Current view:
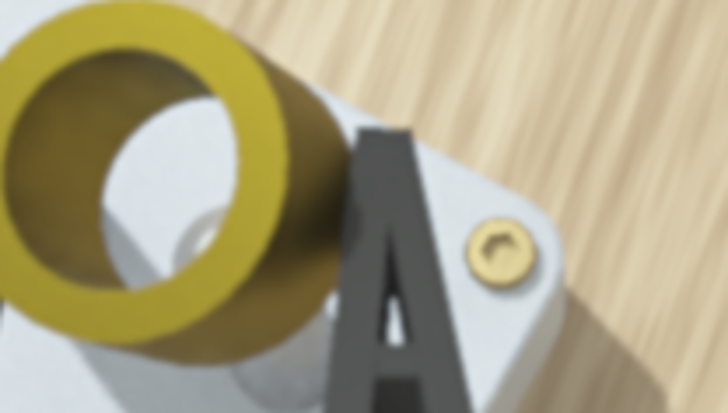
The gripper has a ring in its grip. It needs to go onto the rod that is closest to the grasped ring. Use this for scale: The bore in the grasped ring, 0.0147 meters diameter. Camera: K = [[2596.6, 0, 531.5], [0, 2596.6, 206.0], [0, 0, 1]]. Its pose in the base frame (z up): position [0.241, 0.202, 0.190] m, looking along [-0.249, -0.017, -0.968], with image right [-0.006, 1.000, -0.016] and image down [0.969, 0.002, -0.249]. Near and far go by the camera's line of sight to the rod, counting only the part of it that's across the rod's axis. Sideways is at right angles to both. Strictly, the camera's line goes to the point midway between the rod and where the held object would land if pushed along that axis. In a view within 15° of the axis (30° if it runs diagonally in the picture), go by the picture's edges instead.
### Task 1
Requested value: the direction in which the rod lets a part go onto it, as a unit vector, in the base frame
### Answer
[0.00, 0.00, -1.00]

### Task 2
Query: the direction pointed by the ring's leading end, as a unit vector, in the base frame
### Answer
[-0.10, 0.19, -0.98]

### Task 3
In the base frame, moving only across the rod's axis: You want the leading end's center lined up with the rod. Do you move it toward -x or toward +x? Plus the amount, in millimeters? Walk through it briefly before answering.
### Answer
Move to the right ≈ -0.2 mm, along [-0.50, 0.87, 0.00]
Move away from the viewer ≈ -0.4 mm, along [-0.87, -0.50, 0.00]
x: -0.2 × -0.5 + -0.4 × -0.87 = 0.4 mm
Answer: 0.4 mm +x

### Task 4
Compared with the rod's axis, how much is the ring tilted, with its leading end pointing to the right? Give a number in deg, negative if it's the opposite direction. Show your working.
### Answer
Leading end at [208, 209]
10 mm back along its center line: [155, 185]
If it were straight, that would be at [186, 169]
The difference has a component of 34.9 px to the left
At about 16.32 px/mm, that's 34.9 / 16.32 = 2.1 mm
Its top leans asin(2.1 / 10) = 12° that way, so its leading end points to the right
Answer: 12

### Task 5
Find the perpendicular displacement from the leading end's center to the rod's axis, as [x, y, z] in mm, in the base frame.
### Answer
[0.4, 0.0, 0.0]

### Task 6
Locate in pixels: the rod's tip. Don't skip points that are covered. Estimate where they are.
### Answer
[233, 260]

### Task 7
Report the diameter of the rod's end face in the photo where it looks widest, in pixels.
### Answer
77

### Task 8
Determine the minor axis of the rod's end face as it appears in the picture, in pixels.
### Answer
74

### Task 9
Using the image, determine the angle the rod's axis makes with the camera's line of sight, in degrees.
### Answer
15

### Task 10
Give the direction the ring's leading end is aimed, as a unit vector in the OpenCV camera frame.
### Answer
[0.21, 0.15, 0.97]

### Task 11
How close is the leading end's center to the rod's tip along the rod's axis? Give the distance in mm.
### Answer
12.7 mm

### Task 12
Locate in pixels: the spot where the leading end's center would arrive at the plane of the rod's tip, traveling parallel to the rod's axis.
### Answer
[233, 254]

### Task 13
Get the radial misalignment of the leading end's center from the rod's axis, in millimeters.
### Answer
0.4
